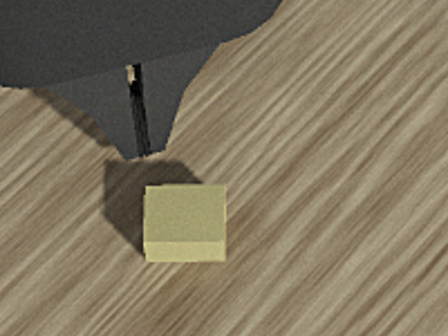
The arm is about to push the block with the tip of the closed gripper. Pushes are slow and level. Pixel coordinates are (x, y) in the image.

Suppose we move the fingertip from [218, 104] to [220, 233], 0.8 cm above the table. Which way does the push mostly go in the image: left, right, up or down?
down

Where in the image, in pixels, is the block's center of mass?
[185, 223]

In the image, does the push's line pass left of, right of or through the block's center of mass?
Right of it

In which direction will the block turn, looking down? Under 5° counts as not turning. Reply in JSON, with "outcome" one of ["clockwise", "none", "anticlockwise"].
{"outcome": "clockwise"}
